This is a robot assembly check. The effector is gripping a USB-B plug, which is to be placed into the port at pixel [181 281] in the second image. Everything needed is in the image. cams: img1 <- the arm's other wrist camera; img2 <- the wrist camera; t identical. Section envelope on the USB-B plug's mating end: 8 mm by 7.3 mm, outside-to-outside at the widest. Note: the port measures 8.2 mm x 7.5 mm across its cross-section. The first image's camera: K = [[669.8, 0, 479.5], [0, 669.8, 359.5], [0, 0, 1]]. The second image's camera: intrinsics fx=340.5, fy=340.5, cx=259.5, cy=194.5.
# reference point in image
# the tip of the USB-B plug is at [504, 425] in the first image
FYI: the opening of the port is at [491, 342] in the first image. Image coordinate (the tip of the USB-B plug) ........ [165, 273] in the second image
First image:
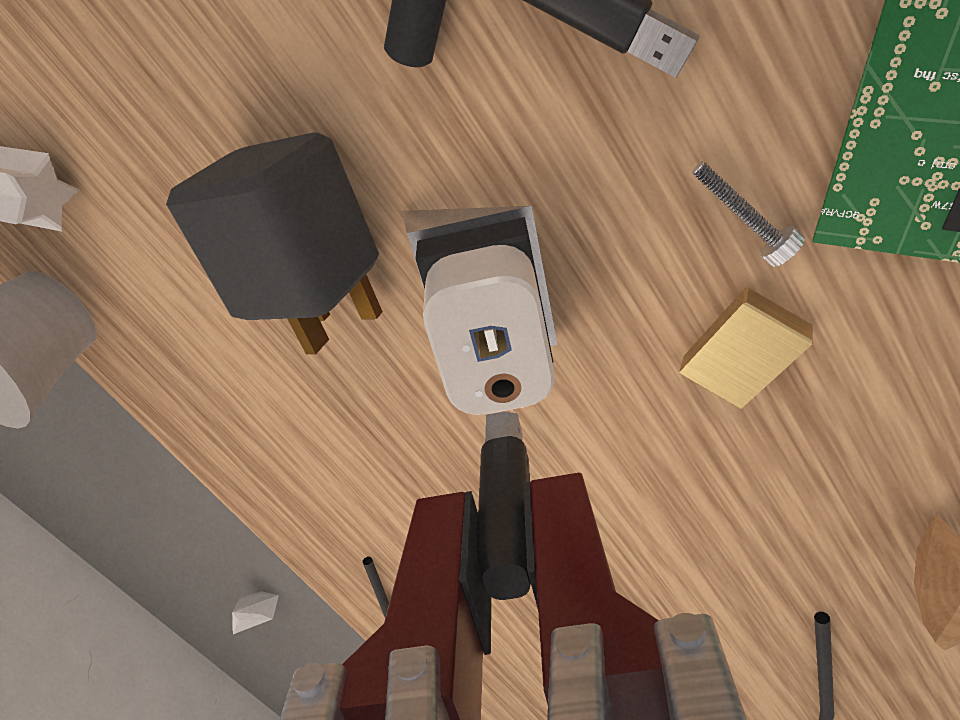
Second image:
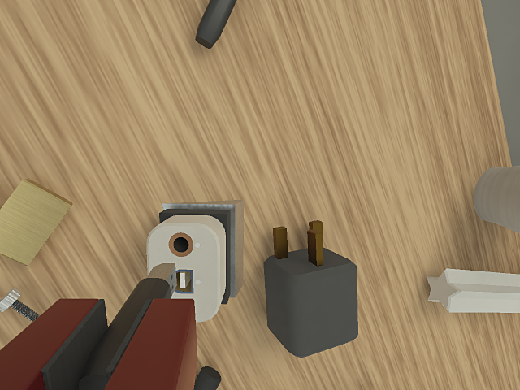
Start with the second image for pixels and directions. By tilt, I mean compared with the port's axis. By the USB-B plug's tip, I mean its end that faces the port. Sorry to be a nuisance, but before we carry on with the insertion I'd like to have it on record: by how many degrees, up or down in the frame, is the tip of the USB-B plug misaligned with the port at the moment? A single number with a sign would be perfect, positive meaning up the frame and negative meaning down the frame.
+8°

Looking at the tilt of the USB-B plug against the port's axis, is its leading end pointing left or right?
left

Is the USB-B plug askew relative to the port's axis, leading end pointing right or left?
left

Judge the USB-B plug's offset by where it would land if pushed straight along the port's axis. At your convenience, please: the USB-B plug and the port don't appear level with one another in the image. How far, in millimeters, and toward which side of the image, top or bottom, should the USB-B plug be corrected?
Toward the bottom, 10.6 mm

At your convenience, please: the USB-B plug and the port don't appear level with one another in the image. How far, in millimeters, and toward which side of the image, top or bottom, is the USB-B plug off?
Toward the top, 10.6 mm
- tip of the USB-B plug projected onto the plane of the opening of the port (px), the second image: [181, 255]
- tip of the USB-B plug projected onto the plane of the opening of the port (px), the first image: [500, 375]
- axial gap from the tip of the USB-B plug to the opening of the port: 20.0 mm
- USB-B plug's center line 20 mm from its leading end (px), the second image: [146, 308]
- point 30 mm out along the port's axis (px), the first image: [497, 419]
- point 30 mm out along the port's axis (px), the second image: [156, 318]
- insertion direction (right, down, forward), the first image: [-0.03, -0.58, 0.82]
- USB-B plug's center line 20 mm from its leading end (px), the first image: [505, 477]
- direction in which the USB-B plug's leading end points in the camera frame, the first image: [0.03, -0.47, 0.88]

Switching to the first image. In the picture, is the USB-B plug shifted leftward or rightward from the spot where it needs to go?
It's shifted rightward.

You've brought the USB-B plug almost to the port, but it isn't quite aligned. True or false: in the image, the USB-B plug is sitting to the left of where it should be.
False

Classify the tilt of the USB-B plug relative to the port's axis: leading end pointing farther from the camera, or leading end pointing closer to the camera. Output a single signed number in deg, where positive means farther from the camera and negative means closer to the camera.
7

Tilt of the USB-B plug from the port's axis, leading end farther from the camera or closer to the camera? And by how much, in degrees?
7° farther
